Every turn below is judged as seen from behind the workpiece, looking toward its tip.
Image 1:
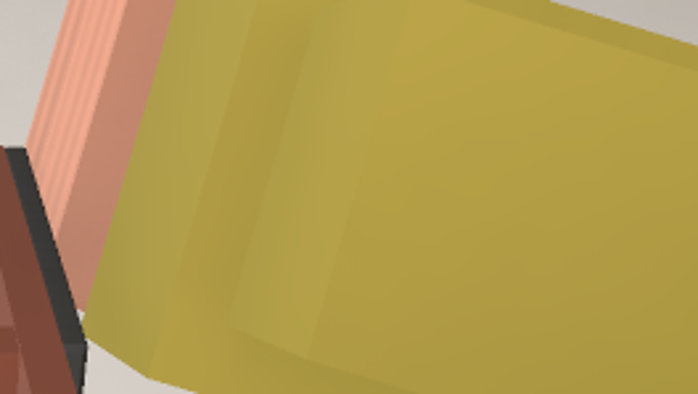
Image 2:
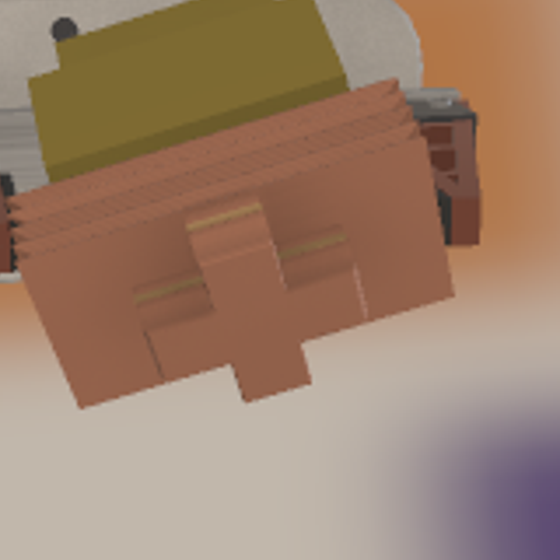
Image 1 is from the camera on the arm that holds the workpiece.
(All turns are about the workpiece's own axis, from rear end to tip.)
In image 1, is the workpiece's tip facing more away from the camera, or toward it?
Away

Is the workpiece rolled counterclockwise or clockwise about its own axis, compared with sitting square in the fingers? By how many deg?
Clockwise, 17°
